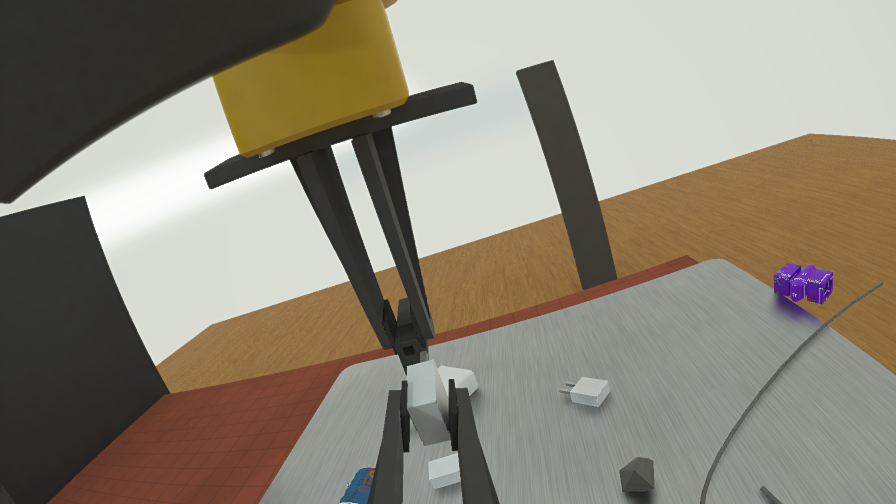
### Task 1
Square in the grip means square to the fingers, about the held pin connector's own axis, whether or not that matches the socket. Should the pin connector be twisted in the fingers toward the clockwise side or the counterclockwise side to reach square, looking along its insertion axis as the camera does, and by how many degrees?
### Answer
the clockwise side, 16 degrees
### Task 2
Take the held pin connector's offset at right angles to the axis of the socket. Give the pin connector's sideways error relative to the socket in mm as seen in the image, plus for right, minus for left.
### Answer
+6 mm
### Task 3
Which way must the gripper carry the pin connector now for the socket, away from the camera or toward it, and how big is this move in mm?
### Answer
Away from the camera, 2 mm.
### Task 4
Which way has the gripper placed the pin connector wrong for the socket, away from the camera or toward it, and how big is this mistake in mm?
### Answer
Toward the camera, 2 mm.
